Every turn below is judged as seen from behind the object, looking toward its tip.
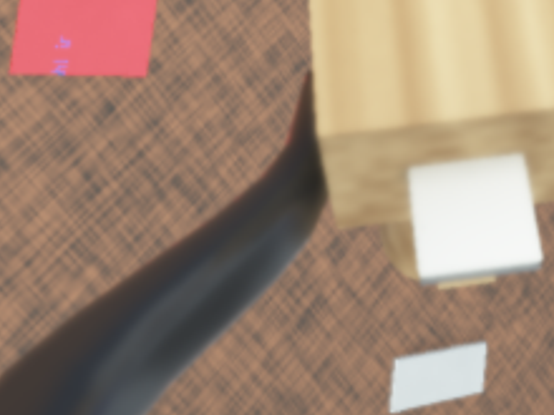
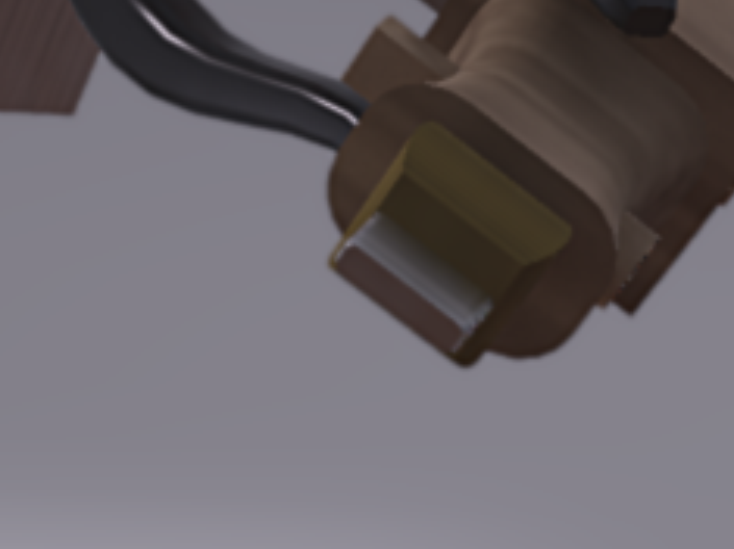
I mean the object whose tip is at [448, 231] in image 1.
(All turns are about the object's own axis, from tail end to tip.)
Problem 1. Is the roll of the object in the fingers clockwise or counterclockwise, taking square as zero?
counterclockwise
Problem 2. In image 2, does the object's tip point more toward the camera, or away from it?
toward
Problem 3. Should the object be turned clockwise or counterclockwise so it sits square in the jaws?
clockwise
